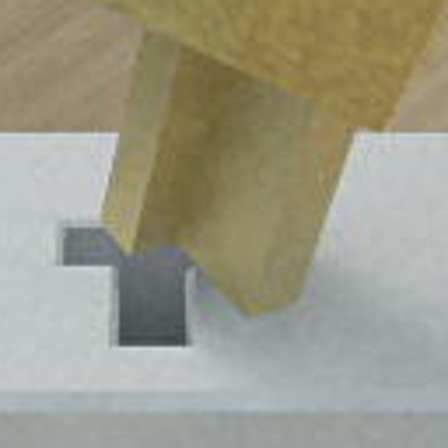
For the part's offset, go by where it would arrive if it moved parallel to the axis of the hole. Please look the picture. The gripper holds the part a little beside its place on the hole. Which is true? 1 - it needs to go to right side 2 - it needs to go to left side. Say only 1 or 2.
2

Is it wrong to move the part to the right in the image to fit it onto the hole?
Yes

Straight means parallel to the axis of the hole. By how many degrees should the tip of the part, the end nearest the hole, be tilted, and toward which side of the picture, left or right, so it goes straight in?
11° to the right

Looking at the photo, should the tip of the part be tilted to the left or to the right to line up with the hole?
To the right.

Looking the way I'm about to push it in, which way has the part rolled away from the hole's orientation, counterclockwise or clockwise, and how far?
Counterclockwise, 34°.

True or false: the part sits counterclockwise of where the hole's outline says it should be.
True.

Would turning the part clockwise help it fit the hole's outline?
Yes.
